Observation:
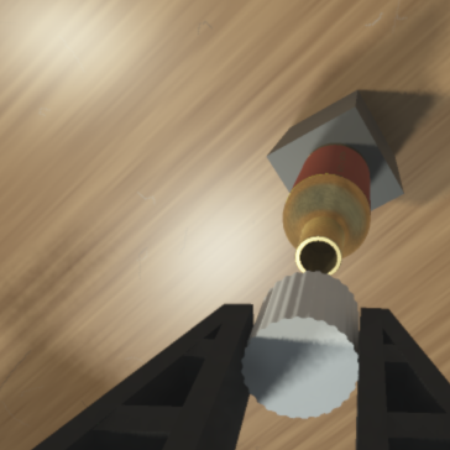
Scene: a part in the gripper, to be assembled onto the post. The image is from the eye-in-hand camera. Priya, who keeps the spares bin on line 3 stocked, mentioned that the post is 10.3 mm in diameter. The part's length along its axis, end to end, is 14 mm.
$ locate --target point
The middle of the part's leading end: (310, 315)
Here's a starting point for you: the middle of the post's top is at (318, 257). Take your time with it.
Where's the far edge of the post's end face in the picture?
(314, 278)
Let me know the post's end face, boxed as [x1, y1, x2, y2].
[295, 236, 341, 278]
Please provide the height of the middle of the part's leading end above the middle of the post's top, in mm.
22.4 mm
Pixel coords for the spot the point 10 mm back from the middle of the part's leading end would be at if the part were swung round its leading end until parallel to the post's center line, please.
(303, 352)
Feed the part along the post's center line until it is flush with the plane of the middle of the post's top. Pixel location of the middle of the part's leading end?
(321, 257)
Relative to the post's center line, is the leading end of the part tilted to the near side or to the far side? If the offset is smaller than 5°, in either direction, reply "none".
none
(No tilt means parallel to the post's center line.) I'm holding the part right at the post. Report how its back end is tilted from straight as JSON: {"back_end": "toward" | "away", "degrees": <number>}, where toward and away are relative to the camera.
{"back_end": "toward", "degrees": 2}
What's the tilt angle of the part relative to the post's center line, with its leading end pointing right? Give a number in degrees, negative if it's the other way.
-1
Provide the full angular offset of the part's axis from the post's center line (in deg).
2°
